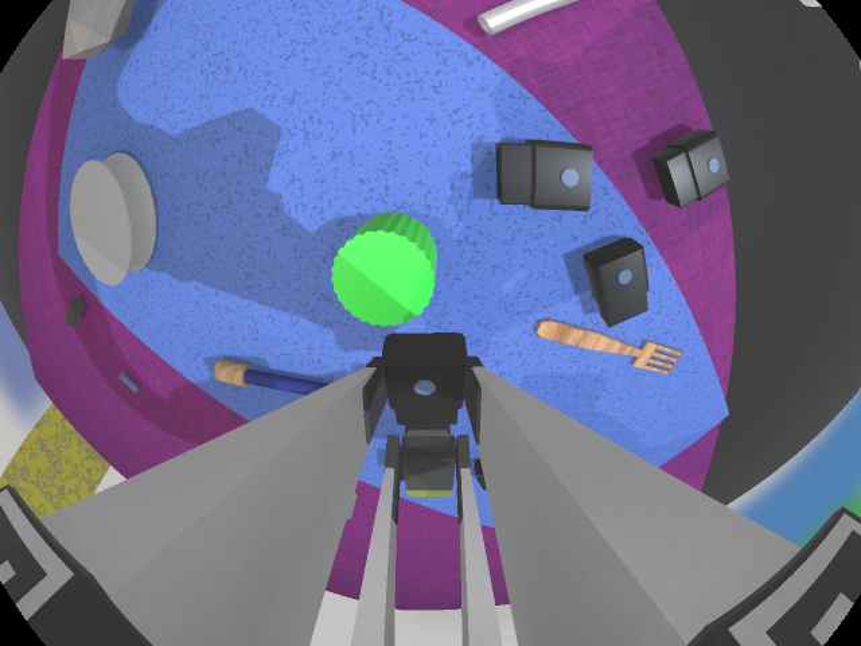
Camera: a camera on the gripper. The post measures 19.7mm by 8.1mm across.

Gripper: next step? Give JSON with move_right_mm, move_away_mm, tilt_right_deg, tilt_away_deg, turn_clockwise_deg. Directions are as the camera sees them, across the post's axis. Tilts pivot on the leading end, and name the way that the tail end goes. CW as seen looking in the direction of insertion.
{"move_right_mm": 0.0, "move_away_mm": 0.0, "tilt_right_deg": 0, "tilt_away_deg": 0, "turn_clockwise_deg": 0}
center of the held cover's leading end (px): (427, 412)
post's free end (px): (427, 425)
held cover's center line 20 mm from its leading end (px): (425, 380)
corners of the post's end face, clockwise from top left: (409, 421), (445, 421), (445, 429), (409, 429)
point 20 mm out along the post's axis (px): (426, 397)
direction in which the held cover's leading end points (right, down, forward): [0.01, 0.78, 0.62]
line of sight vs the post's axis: 34°
